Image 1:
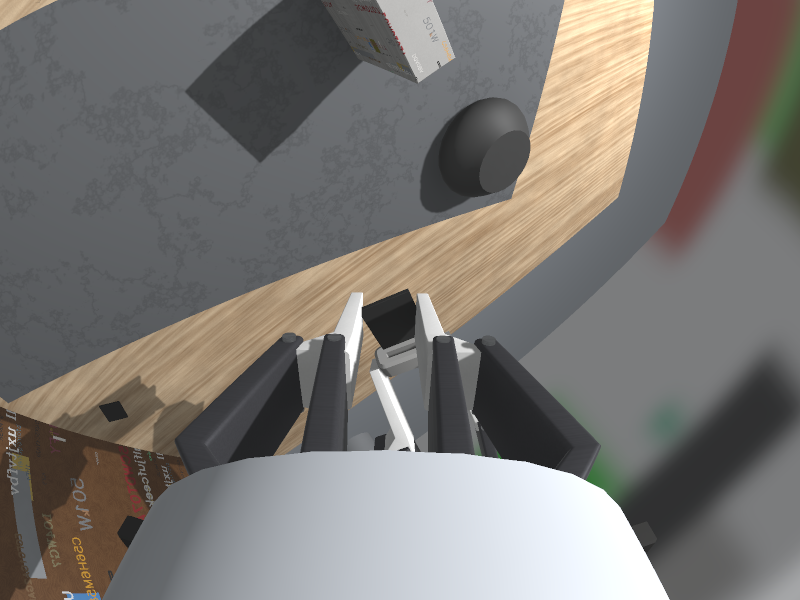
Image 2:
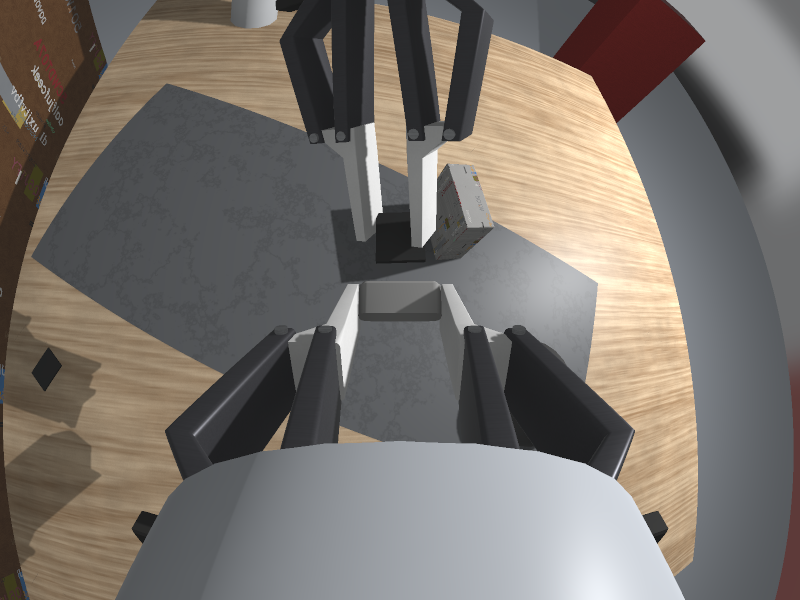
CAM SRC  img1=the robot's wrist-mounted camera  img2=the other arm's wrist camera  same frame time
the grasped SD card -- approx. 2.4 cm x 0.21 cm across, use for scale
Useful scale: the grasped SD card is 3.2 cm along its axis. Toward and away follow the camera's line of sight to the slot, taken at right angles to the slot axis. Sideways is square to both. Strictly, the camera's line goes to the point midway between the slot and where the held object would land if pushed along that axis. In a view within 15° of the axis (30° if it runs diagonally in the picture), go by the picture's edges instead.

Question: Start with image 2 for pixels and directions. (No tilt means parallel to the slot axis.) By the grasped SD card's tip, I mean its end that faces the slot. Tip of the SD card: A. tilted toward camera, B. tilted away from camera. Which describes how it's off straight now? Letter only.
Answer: A
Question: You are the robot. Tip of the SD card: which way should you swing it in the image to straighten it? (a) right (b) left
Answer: b
